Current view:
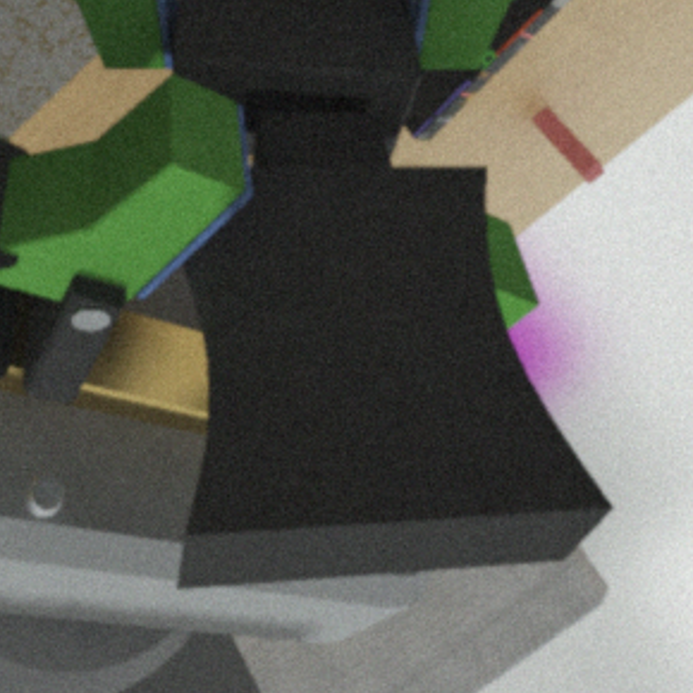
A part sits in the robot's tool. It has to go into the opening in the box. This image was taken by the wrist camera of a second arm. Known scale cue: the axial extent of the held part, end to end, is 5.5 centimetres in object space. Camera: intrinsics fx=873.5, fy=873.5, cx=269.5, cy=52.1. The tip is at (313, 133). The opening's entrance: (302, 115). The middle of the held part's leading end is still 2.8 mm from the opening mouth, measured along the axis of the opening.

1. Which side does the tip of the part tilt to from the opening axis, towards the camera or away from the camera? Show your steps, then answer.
If it were straight, the part would be seen about 51° from end-on
It's seen about 48° from end-on
Its rear end leans 51 - 48 = 3° towards the camera, so its tip points away from the camera
So: Away

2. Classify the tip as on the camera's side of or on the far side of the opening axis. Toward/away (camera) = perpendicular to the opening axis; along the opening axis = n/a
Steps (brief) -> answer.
Tip at (313, 133), opening at (302, 115)
Gap along the axis ≈ 2.8 mm
Pushed straight in, it lands at (313, 119)
Its miss has a component of 4.2 px away from the camera
Scale that way ≈ 4.41 px/mm
Offset = 4.2 / 4.41 = 1.0 mm
So: Far side

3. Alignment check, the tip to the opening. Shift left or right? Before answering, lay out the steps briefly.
Tip at (313, 133), opening at (302, 115)
Gap along the axis ≈ 2.8 mm
Pushed straight in, it lands at (313, 119)
Its miss has a component of 10.4 px right
Scale that way ≈ 6.82 px/mm
Offset = 10.4 / 6.82 = 1.5 mm
So: Left

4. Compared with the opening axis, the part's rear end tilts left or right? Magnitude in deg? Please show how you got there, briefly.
Tip at (313, 133)
50 mm back along its center line: (381, 492)
If it were straight, that would be at (332, 504)
The difference has a component of 48.6 px right
At about 9.65 px/mm, that's 48.6 / 9.65 = 5.0 mm
Its rear end leans asin(5.0 / 50) = 6° that way, so its tip points left
So: Right, 6°

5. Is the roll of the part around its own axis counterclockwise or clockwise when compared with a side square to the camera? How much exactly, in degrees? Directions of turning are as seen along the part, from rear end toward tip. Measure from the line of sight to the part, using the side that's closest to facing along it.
Clockwise, 16°

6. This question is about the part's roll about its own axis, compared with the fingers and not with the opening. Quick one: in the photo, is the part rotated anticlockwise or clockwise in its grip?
It's rotated anticlockwise in its grip.

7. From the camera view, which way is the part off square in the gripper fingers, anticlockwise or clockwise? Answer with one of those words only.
anticlockwise
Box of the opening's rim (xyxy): [238, 87, 369, 141]
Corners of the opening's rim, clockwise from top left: (245, 87), (369, 98), (355, 141), (238, 131)
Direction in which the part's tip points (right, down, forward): [-0.10, -0.67, 0.74]
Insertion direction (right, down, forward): [0.00, -0.71, 0.70]
